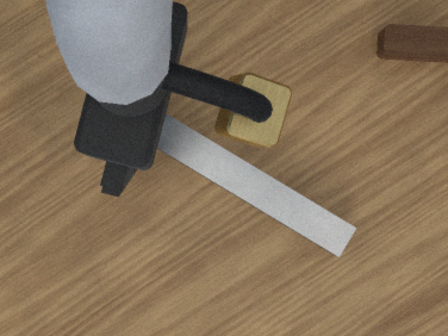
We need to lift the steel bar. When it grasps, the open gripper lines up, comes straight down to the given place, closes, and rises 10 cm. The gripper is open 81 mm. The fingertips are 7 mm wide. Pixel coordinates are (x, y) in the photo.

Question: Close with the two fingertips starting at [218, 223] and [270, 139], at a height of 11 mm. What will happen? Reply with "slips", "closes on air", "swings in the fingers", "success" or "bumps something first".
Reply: success
